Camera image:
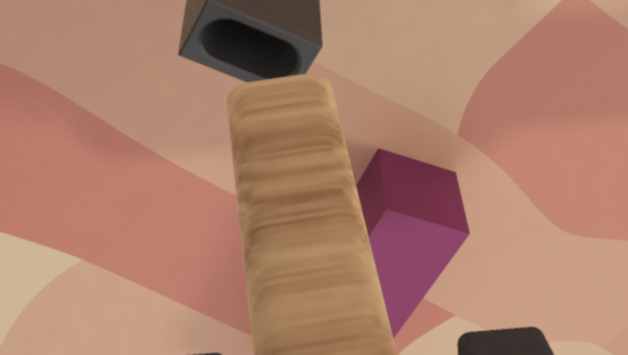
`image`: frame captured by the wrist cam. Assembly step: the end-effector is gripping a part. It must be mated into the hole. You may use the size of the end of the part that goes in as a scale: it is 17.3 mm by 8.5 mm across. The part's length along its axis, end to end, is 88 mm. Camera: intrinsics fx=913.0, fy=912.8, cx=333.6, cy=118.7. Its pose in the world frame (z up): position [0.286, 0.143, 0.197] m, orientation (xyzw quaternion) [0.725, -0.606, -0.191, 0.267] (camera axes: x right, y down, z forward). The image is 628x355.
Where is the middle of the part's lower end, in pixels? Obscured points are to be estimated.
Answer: x=279, y=96
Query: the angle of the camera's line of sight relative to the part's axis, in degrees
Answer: 41°
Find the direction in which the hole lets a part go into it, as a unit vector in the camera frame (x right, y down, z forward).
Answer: [-0.05, -0.62, 0.79]
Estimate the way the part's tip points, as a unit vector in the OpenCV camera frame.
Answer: [-0.16, -0.66, 0.73]
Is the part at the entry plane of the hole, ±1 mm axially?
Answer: no
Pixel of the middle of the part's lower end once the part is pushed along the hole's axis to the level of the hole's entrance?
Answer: x=279, y=51
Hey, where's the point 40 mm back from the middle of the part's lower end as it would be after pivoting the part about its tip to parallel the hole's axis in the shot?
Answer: x=279, y=283
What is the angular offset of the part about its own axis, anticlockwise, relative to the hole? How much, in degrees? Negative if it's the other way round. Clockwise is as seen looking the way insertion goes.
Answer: 32
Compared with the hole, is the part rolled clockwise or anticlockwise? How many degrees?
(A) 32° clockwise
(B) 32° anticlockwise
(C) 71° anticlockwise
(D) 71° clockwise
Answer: B
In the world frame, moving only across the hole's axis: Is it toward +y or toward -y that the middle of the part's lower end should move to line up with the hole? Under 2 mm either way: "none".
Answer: +y
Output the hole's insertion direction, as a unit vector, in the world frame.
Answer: [0.00, 0.00, -1.00]
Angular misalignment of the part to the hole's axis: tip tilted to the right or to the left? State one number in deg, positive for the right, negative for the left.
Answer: -7
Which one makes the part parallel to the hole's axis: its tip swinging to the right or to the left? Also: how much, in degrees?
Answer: right, 7°
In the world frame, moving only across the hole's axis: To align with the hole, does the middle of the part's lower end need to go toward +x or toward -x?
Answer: -x
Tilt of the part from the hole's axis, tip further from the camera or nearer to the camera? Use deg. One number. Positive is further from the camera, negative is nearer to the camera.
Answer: -3
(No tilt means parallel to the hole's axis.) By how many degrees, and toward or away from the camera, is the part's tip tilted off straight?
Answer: 3 degrees, toward the camera.
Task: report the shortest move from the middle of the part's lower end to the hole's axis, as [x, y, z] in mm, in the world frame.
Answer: [-1.0, 5.0, 0.0]
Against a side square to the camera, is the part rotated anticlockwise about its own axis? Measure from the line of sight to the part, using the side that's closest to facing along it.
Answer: no
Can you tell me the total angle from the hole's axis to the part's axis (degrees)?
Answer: 7°
